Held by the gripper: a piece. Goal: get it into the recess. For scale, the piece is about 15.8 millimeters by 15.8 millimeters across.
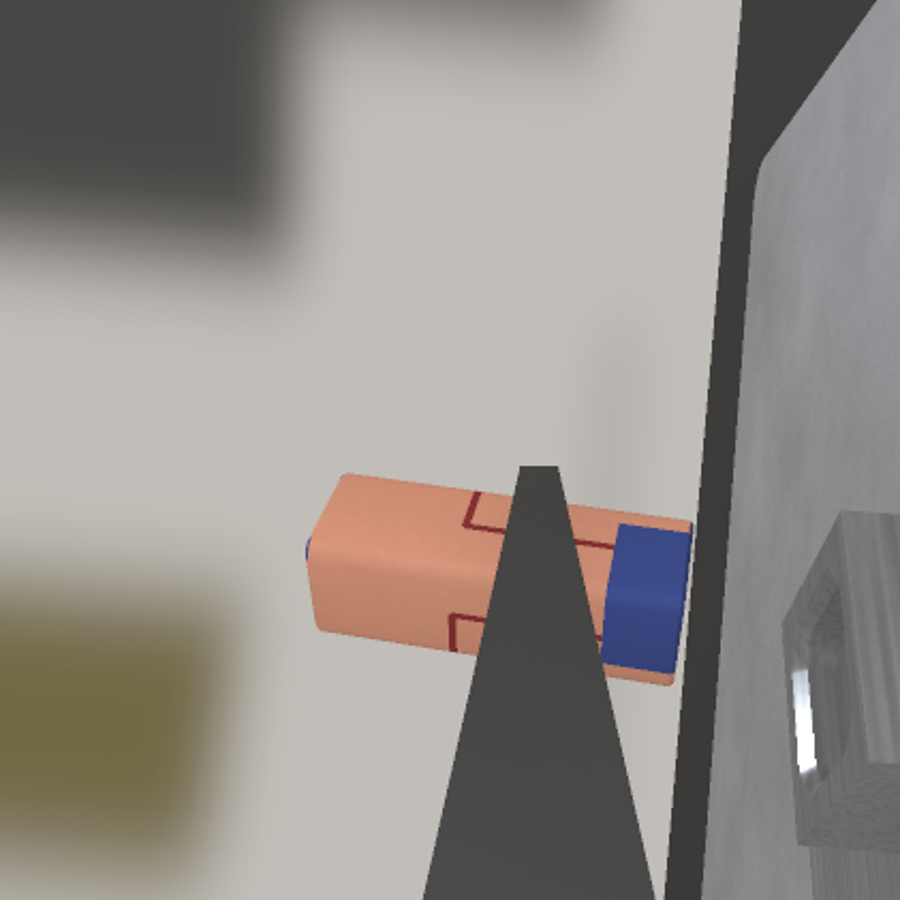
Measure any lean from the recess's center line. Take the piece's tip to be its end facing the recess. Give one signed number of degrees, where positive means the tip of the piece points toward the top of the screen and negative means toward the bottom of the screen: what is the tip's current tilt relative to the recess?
-4
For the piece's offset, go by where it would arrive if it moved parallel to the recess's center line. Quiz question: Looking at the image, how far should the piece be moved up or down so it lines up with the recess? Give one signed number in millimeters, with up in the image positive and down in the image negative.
-8.1 mm
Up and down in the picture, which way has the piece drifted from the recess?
Up
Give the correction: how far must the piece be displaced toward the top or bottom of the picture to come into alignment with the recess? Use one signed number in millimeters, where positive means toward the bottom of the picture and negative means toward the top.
+8.1 mm
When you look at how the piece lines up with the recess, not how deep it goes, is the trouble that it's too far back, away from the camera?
Yes
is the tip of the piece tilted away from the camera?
no
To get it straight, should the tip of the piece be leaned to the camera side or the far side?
Lean it 7° to the far side.
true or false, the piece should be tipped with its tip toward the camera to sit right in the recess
false
